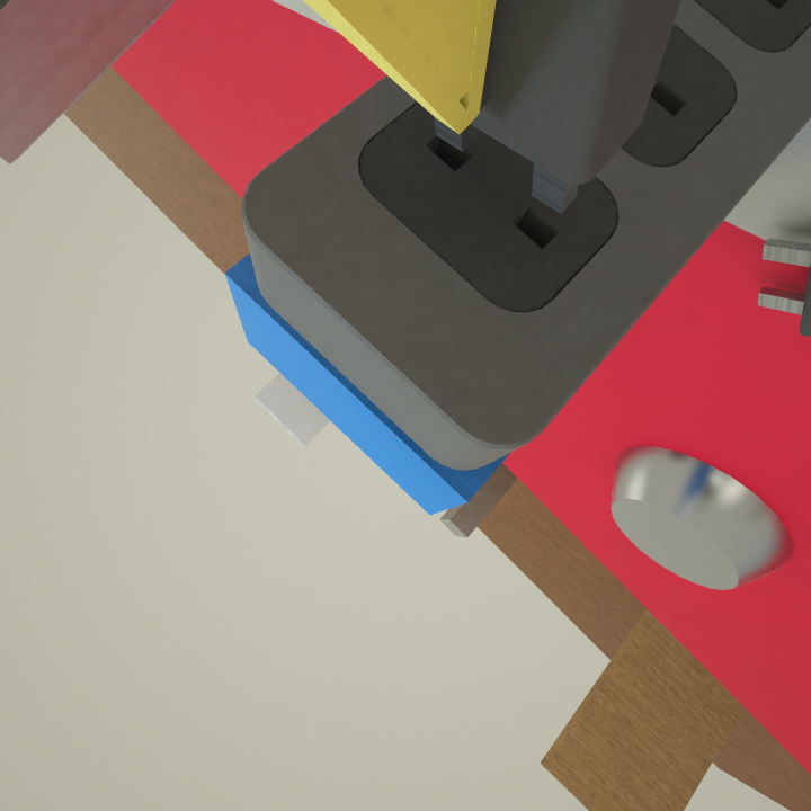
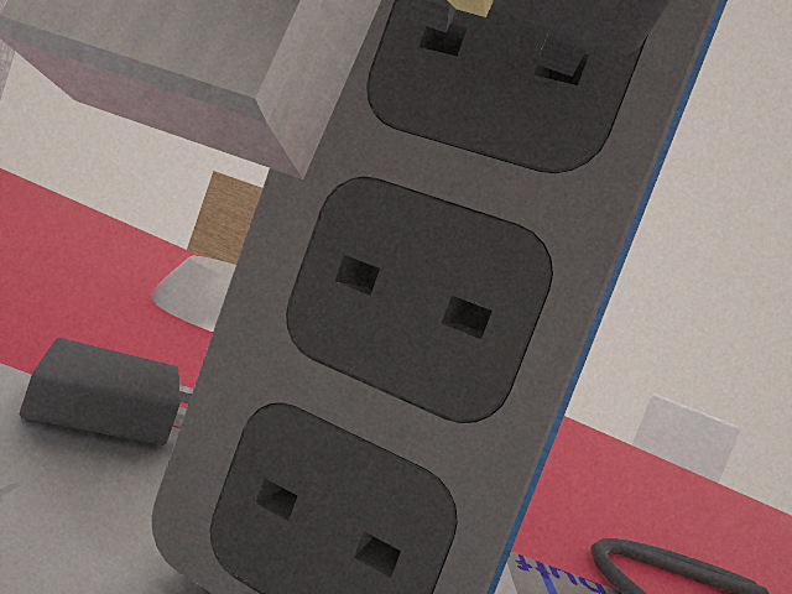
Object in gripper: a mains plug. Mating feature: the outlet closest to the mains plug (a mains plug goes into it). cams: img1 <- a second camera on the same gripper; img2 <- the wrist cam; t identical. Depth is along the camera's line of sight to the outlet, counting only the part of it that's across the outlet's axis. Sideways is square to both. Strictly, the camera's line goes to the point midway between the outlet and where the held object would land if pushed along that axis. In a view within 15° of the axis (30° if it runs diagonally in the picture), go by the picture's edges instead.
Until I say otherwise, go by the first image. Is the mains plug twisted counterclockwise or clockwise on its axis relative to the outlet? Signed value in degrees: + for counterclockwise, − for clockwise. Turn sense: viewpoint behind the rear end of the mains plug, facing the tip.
1
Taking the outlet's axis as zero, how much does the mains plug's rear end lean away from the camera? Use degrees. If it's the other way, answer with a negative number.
-8
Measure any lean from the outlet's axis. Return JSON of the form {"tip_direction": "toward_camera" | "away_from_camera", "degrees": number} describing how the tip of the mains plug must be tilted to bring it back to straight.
{"tip_direction": "toward_camera", "degrees": 8}
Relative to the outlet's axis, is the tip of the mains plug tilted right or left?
Right
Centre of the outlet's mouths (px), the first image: (492, 188)
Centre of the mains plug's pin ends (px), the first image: (503, 167)
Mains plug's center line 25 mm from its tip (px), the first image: (503, 46)
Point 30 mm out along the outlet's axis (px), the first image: (557, 51)
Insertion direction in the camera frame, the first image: [-0.15, 0.25, 0.96]
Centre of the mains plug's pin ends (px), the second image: (494, 39)
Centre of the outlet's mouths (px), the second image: (500, 50)
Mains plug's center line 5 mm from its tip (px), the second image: (499, 21)
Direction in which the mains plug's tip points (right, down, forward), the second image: [0.02, 0.16, 0.99]
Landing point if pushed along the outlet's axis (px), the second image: (499, 54)
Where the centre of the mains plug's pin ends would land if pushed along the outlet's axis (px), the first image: (494, 186)
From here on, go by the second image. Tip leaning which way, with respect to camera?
Toward the camera.
